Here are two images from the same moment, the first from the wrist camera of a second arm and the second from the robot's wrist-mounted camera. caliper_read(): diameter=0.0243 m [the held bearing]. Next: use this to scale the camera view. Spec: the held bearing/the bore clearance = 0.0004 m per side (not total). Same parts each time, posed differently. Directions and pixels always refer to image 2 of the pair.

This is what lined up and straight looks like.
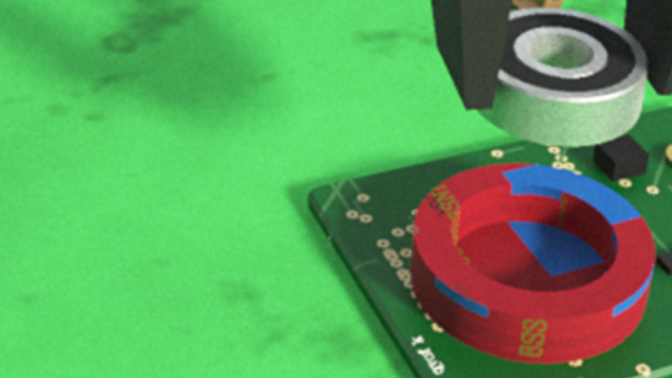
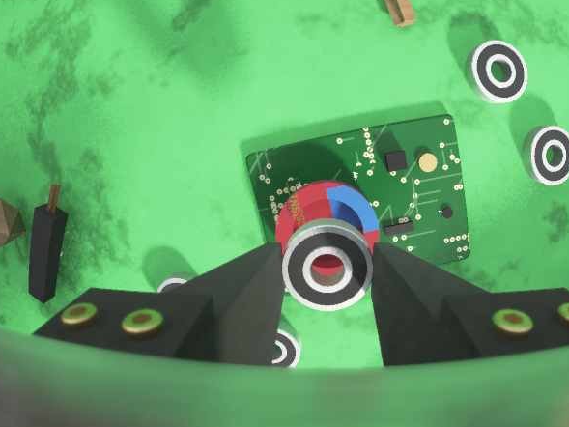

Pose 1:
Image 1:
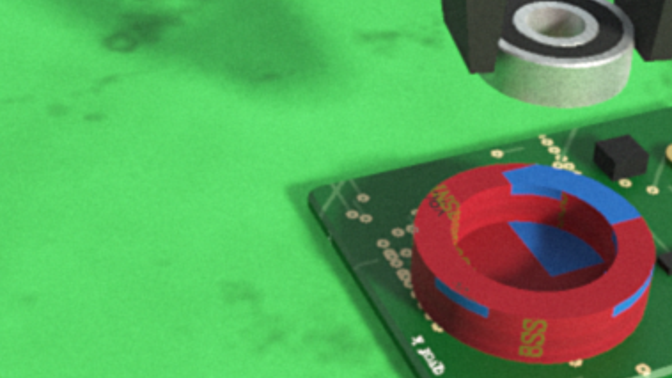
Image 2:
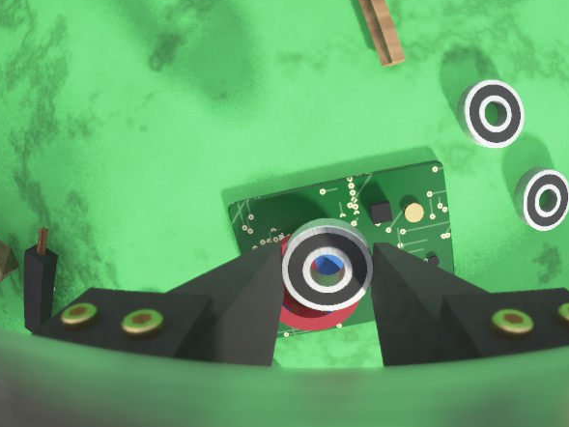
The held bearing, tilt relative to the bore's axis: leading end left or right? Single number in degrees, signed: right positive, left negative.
0.0
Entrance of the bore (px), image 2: (310, 287)

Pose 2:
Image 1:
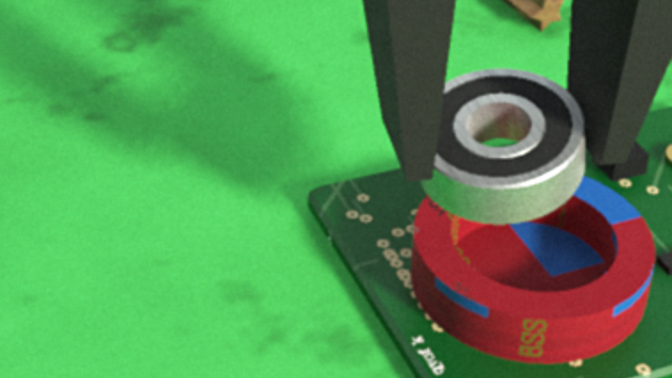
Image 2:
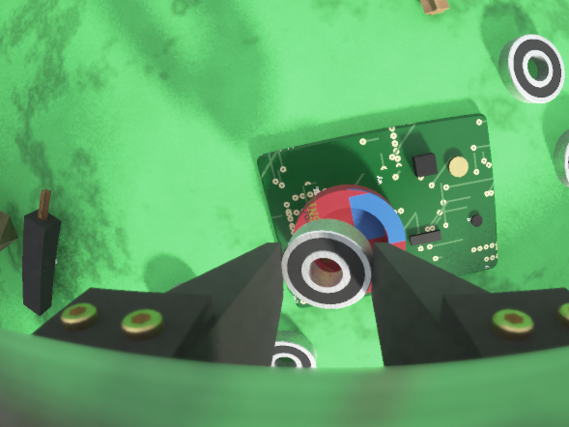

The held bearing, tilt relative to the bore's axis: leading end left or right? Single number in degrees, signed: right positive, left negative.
+10.3
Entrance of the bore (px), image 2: (349, 246)
